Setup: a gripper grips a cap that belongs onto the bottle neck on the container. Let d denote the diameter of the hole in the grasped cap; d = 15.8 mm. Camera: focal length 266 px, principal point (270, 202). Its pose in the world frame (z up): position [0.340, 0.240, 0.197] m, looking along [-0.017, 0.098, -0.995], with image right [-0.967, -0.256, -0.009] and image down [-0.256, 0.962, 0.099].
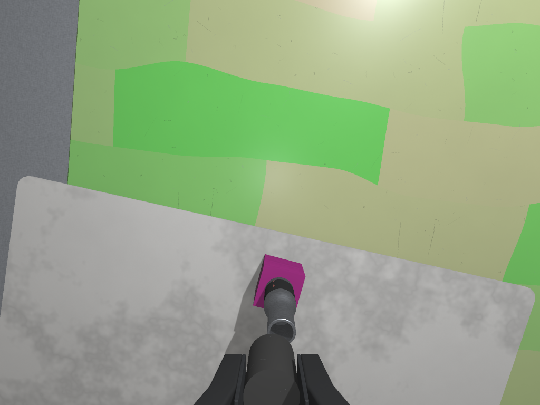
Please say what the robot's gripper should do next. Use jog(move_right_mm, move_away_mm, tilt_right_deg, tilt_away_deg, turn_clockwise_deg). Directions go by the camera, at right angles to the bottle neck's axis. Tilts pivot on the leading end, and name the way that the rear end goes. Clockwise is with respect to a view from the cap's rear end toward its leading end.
jog(5.1, -3.1, 0, 4, 0)
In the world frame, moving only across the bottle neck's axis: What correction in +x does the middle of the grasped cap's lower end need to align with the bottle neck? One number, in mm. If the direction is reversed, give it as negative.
-4.0
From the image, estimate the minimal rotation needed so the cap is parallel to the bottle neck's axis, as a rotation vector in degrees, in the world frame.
[-4, -1, 0]
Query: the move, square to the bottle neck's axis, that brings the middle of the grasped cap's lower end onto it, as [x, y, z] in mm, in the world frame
[-4.0, -4.4, 0.0]
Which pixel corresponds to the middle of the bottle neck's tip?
(281, 332)
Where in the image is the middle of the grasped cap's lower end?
(271, 355)
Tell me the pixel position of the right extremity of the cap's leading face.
(293, 355)
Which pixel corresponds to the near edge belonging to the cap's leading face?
(270, 333)
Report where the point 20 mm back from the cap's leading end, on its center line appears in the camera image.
(271, 387)
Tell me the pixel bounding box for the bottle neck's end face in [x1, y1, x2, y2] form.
[267, 319, 295, 346]
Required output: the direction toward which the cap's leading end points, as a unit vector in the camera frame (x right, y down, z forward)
[0.00, -0.02, 1.00]
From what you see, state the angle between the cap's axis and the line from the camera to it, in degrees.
31°
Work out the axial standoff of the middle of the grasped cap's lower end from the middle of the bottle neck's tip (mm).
12.4 mm
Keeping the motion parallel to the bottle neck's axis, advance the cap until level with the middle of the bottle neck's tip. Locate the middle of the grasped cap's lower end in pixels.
(271, 338)
